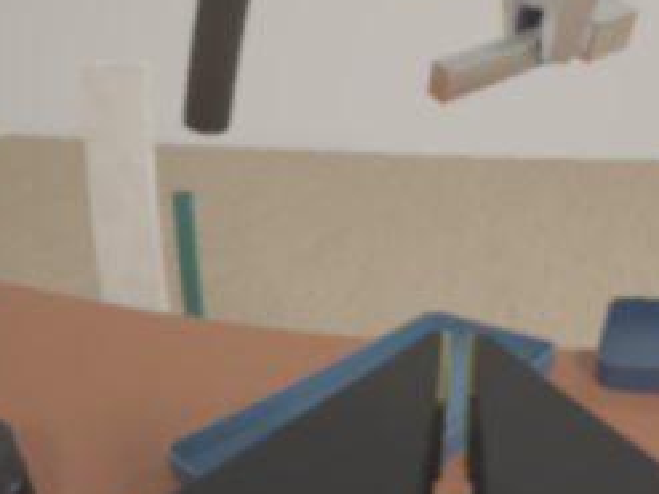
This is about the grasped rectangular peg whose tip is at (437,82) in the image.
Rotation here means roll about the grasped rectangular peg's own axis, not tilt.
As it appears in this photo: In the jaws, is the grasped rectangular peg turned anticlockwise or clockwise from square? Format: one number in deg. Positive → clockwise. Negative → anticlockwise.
16
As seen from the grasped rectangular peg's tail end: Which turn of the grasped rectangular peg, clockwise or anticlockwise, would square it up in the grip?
clockwise
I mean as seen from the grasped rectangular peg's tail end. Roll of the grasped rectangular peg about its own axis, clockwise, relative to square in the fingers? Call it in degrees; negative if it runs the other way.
-16
